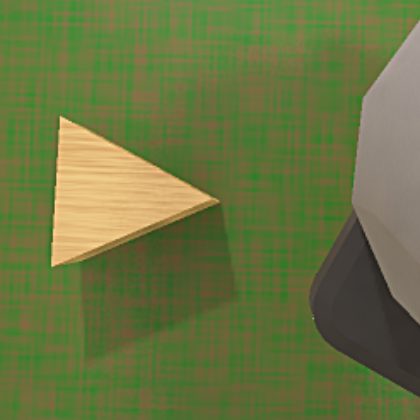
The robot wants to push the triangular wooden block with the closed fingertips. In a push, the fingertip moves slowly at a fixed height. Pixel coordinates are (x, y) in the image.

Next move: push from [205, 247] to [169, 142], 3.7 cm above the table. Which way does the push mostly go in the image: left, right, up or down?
up

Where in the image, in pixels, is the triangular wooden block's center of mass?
[119, 195]

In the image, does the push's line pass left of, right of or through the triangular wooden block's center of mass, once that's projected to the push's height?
Right of it

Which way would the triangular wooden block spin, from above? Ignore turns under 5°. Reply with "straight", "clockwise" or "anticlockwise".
anticlockwise
